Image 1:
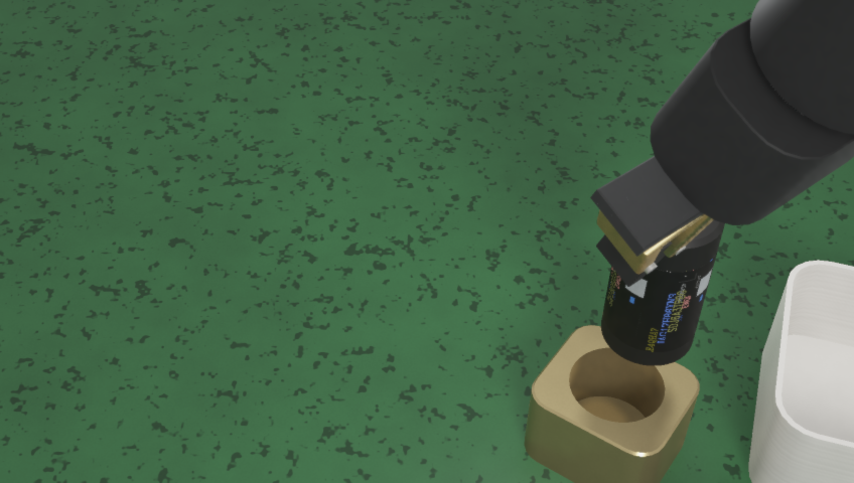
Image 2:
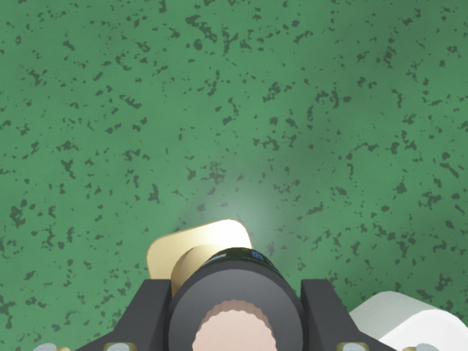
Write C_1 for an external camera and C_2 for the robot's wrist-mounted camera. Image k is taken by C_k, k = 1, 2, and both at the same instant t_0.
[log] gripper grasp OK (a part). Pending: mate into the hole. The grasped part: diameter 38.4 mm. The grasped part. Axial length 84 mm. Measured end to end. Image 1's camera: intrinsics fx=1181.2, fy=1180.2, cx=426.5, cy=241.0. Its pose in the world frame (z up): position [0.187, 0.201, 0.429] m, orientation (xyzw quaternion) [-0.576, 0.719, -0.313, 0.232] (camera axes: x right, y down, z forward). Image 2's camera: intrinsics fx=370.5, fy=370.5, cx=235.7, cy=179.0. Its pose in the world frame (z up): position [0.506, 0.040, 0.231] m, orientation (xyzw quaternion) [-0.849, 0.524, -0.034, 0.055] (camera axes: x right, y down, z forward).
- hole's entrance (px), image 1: (616, 384)
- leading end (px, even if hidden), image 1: (646, 333)
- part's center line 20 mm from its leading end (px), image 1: (653, 301)
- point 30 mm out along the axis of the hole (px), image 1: (627, 337)
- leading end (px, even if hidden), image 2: (238, 289)
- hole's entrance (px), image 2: (209, 284)
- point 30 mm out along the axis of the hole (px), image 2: (204, 295)
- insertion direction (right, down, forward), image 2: [0.00, 0.13, 0.99]
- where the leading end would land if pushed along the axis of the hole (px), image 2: (238, 282)
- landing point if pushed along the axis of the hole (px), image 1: (638, 366)

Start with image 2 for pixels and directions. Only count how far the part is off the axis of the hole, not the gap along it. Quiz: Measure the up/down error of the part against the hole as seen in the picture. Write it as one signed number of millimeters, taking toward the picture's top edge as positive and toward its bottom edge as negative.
+0.9 mm

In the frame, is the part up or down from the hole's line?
It's up from the line in the frame.

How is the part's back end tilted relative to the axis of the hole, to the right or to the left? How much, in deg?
left, 1°

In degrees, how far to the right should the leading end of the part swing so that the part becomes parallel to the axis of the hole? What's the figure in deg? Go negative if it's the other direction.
-1

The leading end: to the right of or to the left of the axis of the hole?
right

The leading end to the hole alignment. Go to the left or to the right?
left
